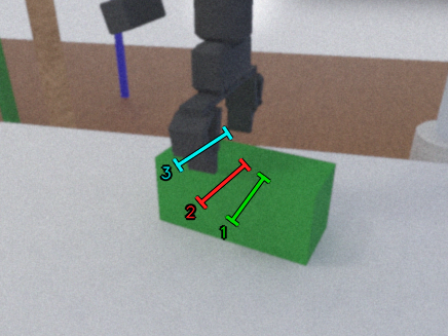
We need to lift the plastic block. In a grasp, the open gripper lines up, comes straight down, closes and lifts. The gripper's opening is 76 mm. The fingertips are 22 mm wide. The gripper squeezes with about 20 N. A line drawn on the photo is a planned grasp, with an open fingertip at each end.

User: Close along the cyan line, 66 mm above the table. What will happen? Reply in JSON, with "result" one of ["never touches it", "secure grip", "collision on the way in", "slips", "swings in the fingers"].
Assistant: {"result": "never touches it"}
